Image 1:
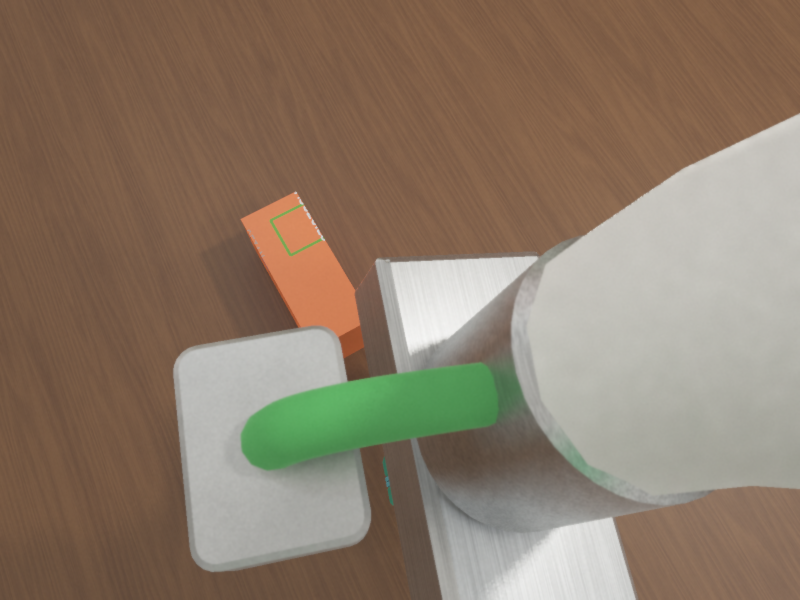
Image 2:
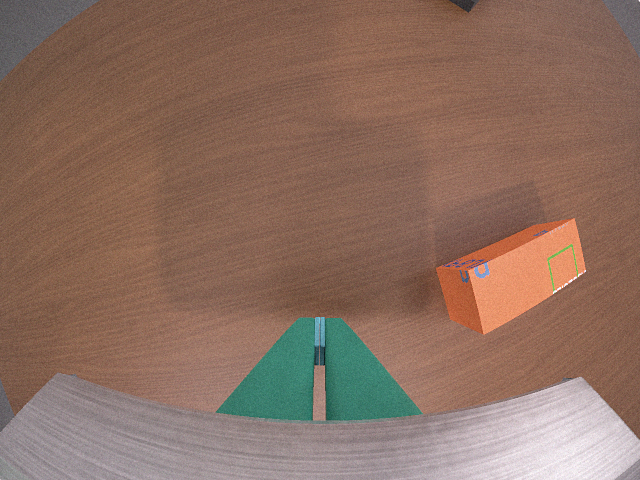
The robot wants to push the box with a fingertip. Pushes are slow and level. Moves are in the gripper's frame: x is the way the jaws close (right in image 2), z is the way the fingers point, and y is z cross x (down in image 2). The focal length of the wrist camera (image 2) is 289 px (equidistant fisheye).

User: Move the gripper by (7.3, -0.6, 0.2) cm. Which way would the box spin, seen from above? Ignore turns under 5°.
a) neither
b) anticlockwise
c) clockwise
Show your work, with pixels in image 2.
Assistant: The push goes from (319, 326) to (475, 306).
In image 2, it goes mostly right.
The center of mass is at (515, 270).
The push's line passes below the center of mass.
Pushing right, below the center of mass, turns it counterclockwise.
Answer: b

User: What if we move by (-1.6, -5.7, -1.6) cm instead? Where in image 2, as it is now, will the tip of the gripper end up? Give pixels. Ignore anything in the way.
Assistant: (268, 196)
